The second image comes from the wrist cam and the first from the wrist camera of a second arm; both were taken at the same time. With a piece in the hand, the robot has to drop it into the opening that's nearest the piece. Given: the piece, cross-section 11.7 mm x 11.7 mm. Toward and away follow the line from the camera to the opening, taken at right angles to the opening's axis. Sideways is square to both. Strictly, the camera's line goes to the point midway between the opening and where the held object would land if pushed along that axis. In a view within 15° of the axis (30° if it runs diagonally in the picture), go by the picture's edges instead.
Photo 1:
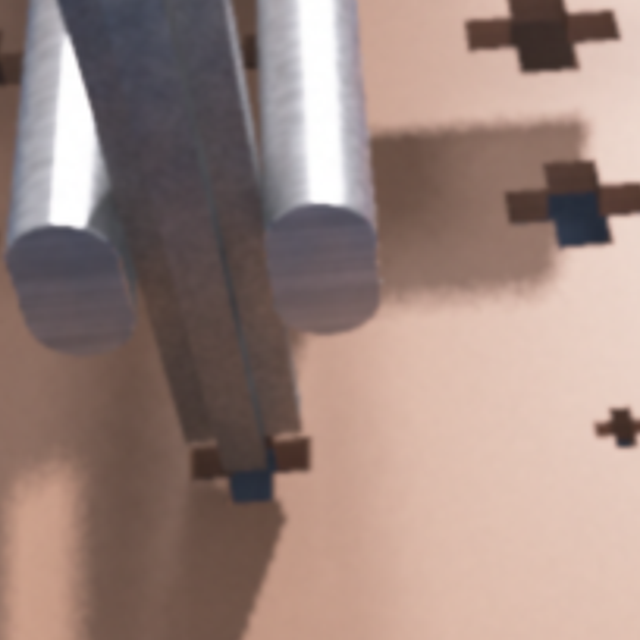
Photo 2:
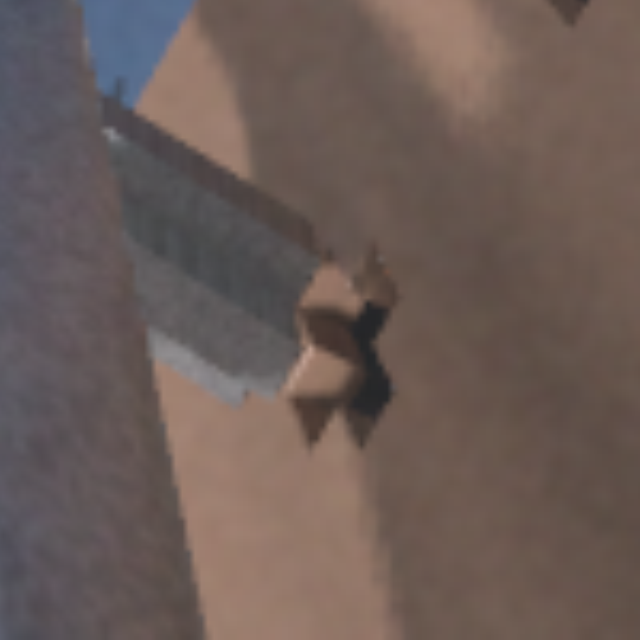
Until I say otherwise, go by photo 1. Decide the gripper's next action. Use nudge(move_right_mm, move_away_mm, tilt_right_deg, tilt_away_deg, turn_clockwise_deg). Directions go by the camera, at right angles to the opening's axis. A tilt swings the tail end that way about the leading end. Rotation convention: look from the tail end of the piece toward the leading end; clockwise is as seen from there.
nudge(0.0, 0.1, 2, 13, 0)
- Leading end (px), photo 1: (244, 422)
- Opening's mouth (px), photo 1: (250, 458)
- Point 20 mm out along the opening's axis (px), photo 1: (223, 309)
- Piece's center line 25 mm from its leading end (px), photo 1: (208, 269)
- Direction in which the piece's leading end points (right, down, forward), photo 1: [0.01, 0.52, 0.85]
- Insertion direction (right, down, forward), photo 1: [0.03, 0.71, 0.71]
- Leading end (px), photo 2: (278, 315)
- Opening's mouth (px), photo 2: (340, 344)
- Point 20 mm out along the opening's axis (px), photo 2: (99, 234)
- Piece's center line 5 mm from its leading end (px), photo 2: (214, 276)
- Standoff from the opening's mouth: 5.2 mm
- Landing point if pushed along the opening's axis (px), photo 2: (340, 344)
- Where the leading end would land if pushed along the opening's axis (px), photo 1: (250, 458)
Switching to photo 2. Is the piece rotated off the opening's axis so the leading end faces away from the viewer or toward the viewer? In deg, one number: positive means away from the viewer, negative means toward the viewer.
-12
